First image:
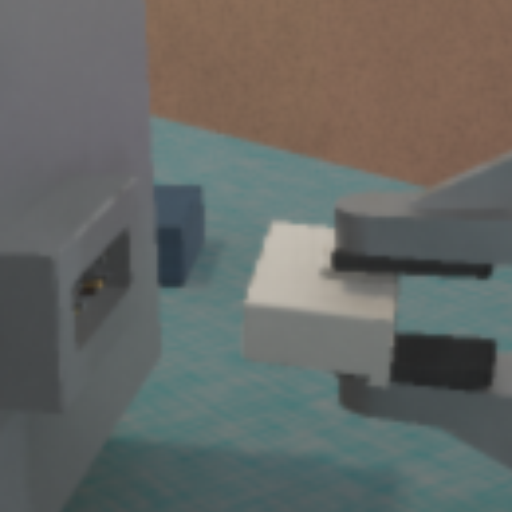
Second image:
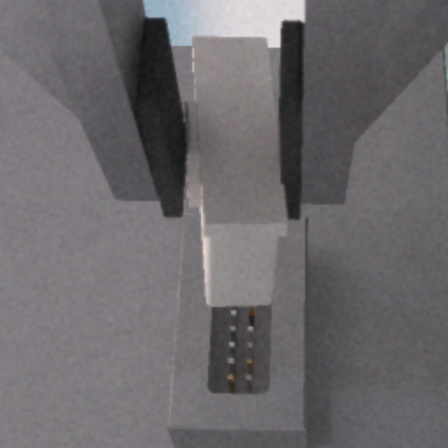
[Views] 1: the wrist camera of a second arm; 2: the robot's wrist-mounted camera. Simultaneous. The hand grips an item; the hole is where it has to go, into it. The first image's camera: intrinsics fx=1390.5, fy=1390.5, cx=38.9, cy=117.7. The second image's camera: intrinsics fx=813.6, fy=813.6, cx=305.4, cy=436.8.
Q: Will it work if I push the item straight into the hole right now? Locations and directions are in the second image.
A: Not yet. Swing the item's back end 6° to the left, pivoting on its leading end. Roll it 6° clockwise, as seen from its back end. Move the item 1.9 mm nearer to the camera. Then slide it straight in.
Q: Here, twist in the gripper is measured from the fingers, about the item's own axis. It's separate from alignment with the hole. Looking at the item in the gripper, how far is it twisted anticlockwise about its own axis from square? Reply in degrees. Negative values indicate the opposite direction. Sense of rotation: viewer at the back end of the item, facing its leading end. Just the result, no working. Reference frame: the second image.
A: 6
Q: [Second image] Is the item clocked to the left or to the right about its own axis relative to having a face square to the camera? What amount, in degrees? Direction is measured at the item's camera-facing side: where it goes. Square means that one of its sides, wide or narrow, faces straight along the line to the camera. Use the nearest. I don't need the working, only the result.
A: right, 6°
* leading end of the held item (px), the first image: (257, 286)
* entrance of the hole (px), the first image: (104, 285)
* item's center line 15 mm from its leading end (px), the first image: (388, 302)
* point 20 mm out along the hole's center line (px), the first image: (270, 293)
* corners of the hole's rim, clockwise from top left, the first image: (128, 224), (131, 286), (76, 354), (72, 284)
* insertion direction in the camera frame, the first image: [-0.94, -0.01, 0.33]
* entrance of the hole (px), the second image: (241, 315)
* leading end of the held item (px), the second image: (233, 224)
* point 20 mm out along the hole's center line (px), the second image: (231, 229)
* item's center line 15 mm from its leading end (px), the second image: (237, 131)
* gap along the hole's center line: 18.1 mm
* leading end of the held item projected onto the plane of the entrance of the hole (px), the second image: (241, 303)
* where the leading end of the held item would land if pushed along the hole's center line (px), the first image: (108, 279)
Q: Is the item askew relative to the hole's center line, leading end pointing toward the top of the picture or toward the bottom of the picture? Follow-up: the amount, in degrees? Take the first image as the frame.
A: up, 4°
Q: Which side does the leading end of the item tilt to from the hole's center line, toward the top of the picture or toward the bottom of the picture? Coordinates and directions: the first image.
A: up
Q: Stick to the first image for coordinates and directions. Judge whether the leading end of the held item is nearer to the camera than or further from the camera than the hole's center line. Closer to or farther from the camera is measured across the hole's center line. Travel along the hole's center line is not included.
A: further
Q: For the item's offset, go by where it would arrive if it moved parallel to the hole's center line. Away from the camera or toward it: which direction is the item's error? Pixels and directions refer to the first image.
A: Away from the camera.
